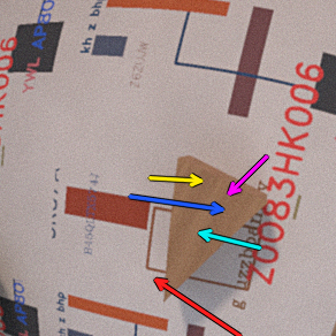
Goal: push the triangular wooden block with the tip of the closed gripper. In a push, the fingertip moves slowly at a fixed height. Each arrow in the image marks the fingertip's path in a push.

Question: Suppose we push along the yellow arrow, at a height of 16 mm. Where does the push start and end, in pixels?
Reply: From [150, 178] to [200, 180]

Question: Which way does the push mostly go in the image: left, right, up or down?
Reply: right

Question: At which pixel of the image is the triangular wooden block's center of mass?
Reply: [205, 217]

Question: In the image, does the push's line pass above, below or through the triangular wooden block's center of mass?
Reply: Above it

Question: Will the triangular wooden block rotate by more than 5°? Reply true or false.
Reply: true
